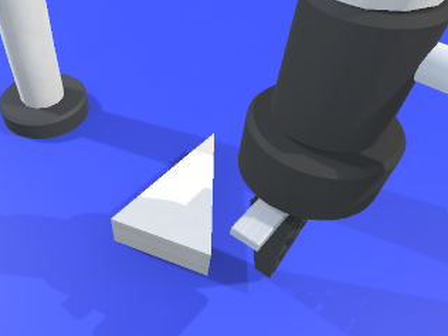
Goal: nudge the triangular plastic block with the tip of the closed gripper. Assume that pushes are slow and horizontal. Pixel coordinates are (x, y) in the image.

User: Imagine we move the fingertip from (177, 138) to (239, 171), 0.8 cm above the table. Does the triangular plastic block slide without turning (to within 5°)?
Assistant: No
